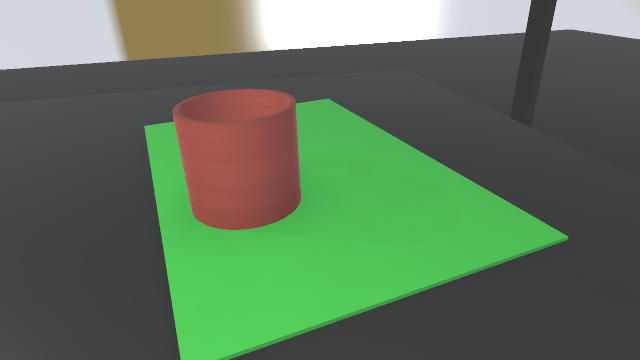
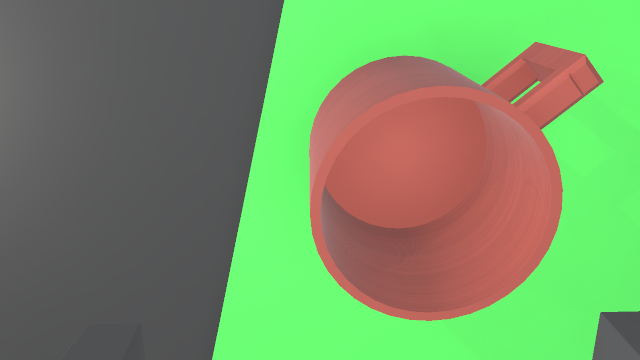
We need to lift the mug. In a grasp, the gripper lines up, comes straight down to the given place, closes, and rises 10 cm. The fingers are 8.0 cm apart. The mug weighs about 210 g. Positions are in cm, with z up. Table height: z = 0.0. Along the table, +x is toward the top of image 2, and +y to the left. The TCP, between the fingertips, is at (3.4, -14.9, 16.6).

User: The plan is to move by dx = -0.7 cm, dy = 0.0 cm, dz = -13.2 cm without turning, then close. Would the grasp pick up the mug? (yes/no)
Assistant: yes
